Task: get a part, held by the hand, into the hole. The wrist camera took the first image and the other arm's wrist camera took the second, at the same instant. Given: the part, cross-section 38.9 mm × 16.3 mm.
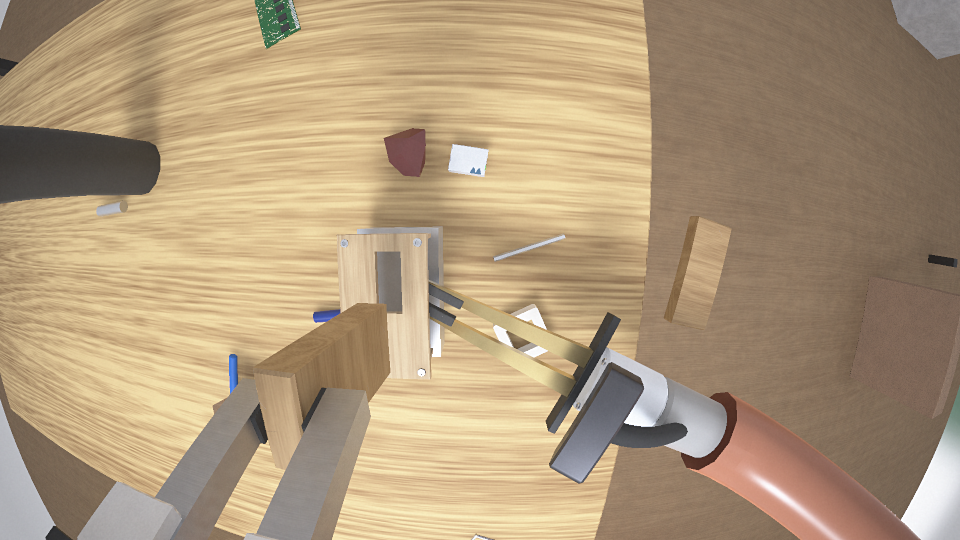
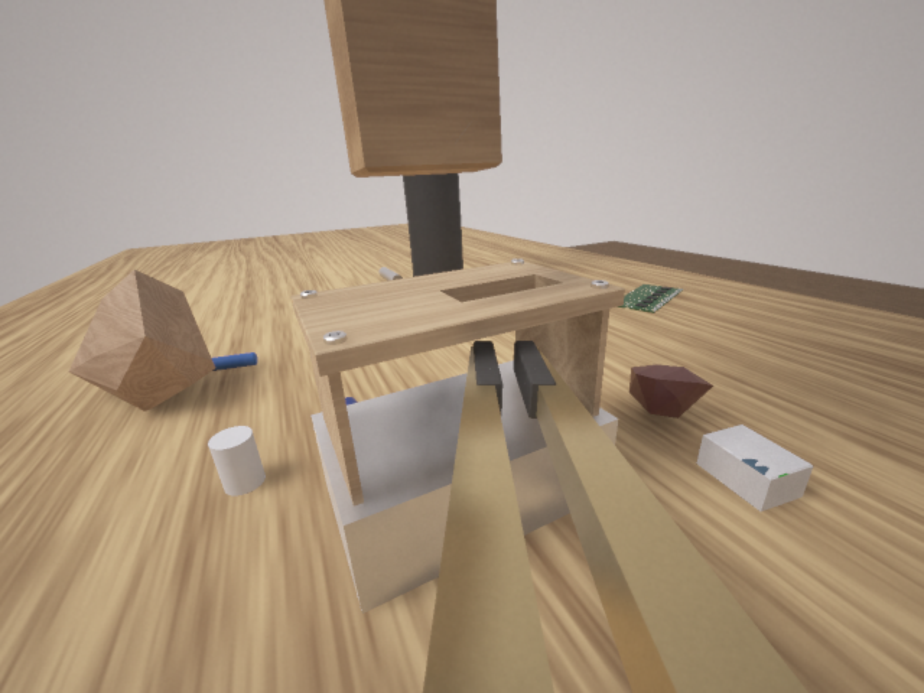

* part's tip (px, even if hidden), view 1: [374, 337]
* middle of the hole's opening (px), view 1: [388, 283]
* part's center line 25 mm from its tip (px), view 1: [358, 353]
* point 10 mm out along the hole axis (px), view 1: [384, 285]
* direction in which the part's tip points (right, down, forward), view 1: [0.06, -0.14, 0.99]
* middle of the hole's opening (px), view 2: [502, 286]
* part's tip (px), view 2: [427, 172]
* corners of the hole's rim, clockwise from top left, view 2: [439, 290], [534, 274], [564, 282], [461, 302]
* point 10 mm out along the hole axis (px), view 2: [502, 256]
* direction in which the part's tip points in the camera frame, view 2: [0.08, 0.94, 0.34]
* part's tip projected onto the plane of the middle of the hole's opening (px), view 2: [436, 298]
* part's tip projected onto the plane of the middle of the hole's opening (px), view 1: [389, 320]
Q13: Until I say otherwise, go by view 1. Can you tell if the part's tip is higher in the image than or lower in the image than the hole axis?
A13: lower
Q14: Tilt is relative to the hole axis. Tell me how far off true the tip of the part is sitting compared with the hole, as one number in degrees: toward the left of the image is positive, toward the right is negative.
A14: -3.6°
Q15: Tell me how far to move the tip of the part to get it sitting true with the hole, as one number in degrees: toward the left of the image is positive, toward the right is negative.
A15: 3.6°
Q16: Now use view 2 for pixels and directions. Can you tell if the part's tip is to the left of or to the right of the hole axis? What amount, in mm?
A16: 21.4 mm left
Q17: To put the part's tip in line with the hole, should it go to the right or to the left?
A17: right
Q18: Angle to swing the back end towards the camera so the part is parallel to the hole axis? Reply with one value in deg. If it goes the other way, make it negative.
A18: 3.2
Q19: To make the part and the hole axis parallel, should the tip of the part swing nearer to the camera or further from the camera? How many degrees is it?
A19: 3.2° further
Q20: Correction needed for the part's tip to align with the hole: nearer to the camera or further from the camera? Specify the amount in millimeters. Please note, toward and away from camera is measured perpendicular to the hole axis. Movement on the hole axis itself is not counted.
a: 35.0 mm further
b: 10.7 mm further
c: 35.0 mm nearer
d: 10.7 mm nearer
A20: b
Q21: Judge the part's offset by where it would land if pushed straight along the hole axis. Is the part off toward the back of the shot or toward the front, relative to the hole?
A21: Toward the front
